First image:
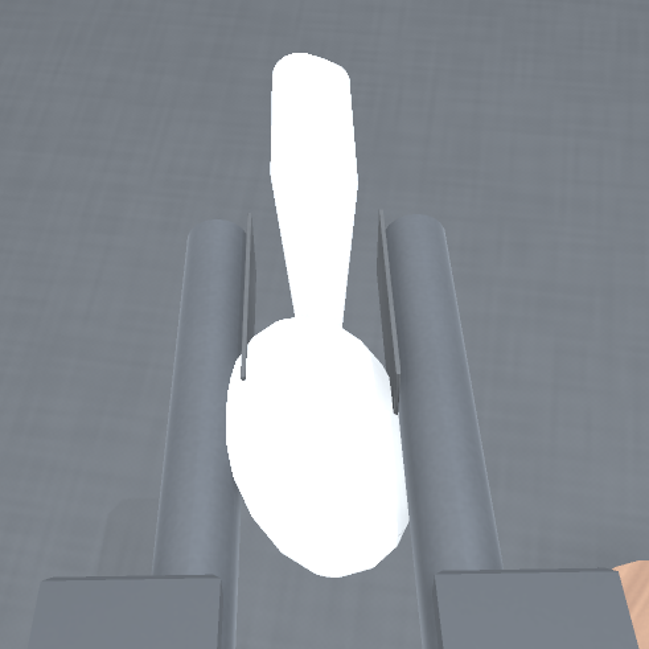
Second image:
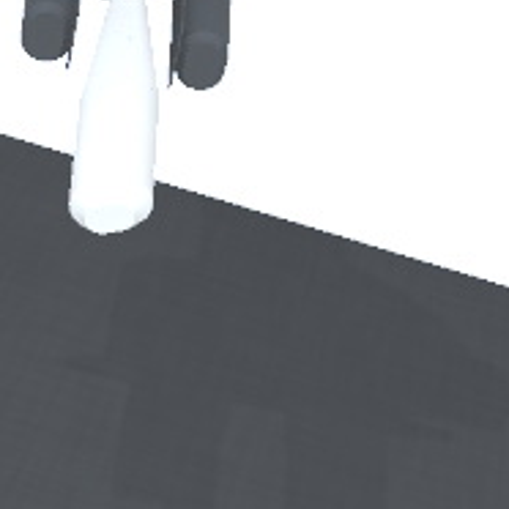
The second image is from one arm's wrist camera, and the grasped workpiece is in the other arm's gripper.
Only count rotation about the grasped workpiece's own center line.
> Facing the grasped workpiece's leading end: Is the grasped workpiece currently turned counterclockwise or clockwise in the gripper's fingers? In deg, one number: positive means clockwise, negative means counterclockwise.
-22

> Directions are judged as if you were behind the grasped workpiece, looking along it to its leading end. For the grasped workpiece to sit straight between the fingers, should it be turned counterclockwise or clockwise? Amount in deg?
22° counterclockwise

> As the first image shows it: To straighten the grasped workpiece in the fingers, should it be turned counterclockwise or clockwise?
Counterclockwise

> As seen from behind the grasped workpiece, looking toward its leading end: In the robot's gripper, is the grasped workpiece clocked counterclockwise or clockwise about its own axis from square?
Clockwise
